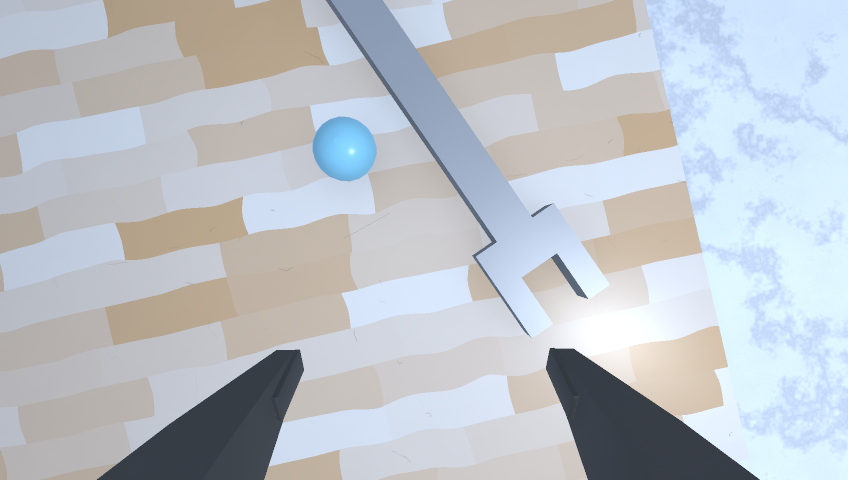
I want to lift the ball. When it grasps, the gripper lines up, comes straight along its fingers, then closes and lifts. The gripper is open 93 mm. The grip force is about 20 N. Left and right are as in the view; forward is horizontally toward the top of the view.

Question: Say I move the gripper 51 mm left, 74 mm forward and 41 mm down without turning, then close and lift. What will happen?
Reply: A finger catches its edge, and pushes it aside.

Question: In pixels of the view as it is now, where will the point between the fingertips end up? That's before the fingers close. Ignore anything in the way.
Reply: (324, 183)

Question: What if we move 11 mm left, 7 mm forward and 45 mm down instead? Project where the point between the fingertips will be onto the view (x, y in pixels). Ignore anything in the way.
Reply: (402, 313)

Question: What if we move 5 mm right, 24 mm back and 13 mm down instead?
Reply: (436, 404)

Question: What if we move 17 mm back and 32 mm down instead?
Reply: (424, 370)

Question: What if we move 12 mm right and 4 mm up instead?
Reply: (457, 362)

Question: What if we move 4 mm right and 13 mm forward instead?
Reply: (436, 324)
